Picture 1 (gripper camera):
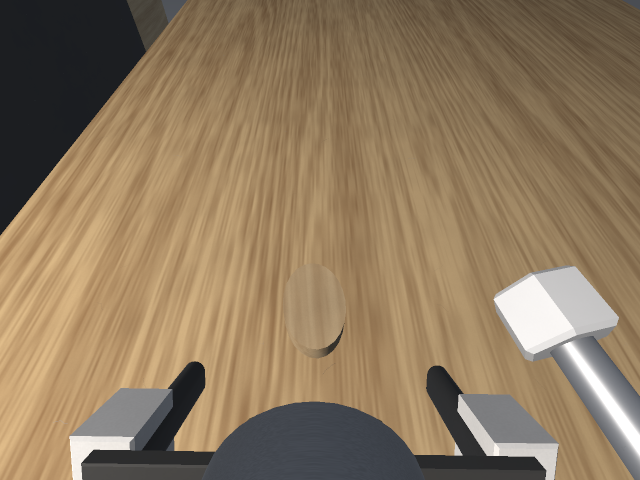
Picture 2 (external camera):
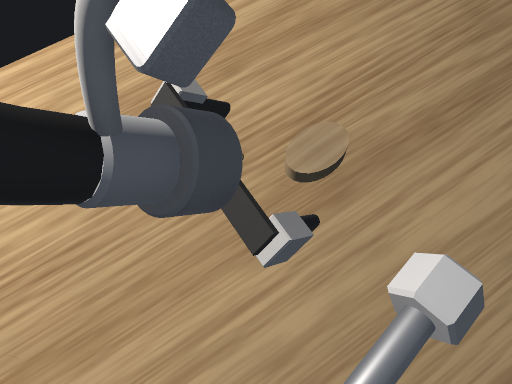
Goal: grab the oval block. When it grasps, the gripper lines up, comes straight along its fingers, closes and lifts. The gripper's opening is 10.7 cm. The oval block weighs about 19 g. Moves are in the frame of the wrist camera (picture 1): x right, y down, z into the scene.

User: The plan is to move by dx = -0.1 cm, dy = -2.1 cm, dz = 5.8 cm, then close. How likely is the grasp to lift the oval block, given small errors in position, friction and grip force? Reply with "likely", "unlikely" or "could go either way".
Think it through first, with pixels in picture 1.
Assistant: Open fingertips: (234, 308) and (395, 310)
Their height above the table: 1.1 cm
Way in: clear.
The fingers overlap it by 1.6 cm from their tips.
Width at the pads: 4.0 cm
Once gripped, the pads press on it head-on.
Weight: about 19 g
Center of mass: (314, 308)
The pads can hold that.
Answer: likely

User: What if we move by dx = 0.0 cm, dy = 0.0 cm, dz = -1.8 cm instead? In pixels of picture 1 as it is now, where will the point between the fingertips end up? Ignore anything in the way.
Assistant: (315, 396)

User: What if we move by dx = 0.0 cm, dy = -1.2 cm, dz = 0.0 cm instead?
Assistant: (316, 353)

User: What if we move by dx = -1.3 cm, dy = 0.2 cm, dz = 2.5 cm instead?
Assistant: (293, 362)

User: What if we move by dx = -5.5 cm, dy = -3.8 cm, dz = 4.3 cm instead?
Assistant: (227, 288)

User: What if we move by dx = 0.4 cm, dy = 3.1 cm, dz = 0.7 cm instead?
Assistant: (323, 432)

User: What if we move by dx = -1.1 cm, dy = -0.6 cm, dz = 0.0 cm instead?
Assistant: (294, 365)

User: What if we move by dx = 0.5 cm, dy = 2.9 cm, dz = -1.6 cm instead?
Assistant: (326, 461)
